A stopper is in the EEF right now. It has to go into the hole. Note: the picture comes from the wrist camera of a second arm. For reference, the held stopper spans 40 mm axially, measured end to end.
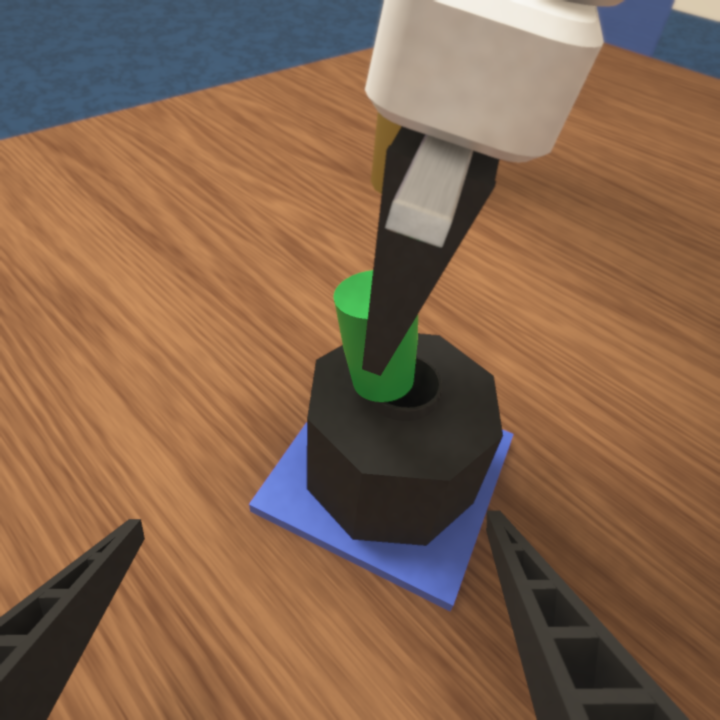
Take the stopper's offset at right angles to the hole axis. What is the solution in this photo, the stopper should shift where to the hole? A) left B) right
B
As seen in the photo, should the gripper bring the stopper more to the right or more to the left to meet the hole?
It should bring it more to the right.
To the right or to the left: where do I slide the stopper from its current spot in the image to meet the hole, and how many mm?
To the right, 7.8 mm
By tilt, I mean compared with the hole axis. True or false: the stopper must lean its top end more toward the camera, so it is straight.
True
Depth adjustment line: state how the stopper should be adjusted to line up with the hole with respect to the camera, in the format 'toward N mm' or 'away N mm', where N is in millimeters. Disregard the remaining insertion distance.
away 5.8 mm
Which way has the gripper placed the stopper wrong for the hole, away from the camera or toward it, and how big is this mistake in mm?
Toward the camera, 5.8 mm.
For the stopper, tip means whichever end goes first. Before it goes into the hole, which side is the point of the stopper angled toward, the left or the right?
It's angled toward the right.
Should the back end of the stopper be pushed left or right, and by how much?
Right, 10°
